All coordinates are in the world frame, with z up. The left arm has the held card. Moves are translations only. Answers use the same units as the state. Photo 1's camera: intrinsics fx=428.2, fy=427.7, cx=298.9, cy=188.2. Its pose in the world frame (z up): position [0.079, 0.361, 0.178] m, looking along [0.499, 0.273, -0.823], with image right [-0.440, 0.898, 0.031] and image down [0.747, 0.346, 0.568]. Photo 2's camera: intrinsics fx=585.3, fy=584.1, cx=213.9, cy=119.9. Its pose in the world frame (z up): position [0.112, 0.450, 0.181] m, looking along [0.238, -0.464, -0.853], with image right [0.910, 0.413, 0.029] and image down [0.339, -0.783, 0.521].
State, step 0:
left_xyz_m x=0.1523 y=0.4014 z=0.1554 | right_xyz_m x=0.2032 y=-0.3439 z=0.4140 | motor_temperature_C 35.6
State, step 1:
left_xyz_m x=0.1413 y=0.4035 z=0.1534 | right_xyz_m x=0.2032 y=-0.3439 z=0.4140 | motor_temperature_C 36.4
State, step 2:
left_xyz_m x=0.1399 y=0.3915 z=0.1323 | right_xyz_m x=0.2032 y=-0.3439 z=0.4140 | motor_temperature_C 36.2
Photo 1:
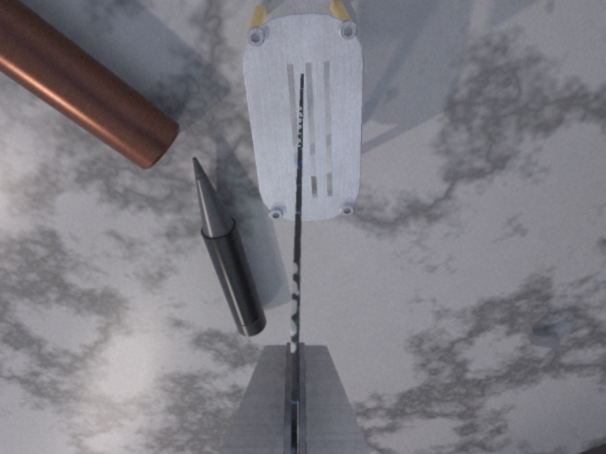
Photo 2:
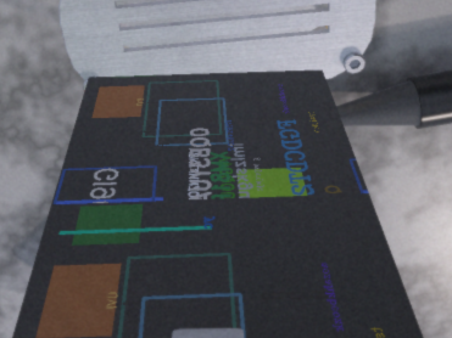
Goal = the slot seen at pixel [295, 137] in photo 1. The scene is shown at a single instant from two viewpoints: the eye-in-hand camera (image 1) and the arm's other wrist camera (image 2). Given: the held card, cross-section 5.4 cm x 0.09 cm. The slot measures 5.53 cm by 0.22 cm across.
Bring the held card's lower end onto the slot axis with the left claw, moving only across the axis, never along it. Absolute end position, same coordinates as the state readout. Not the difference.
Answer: x=0.1456 y=0.3928 z=0.1323
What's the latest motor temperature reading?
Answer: 36.2 C
